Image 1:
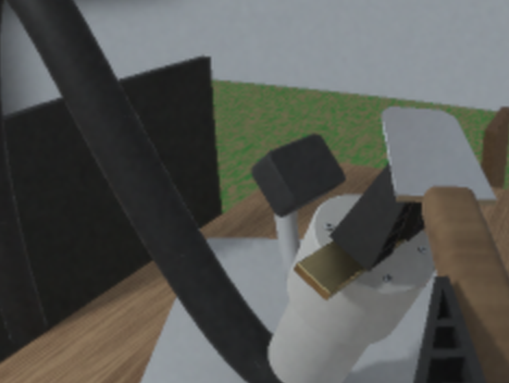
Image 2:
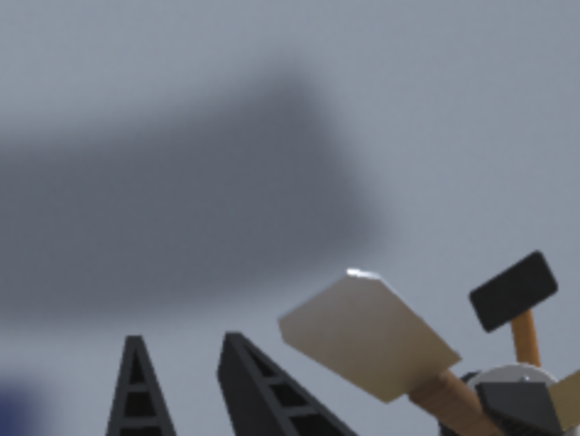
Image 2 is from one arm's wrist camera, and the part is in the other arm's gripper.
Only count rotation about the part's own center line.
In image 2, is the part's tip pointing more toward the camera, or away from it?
toward
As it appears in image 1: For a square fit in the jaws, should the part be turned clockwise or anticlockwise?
anticlockwise
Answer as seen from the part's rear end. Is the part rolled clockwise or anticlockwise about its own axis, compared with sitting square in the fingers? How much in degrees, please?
3.7° clockwise
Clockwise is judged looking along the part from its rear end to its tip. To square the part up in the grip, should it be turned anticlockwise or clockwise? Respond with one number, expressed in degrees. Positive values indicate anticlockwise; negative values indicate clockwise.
3.7
